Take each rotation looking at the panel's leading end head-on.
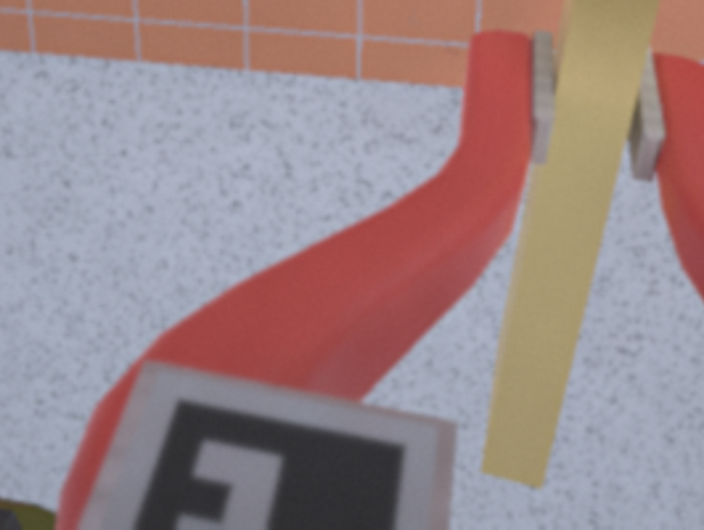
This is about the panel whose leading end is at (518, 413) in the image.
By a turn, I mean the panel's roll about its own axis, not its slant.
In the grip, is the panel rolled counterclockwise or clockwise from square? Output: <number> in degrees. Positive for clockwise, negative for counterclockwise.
-4
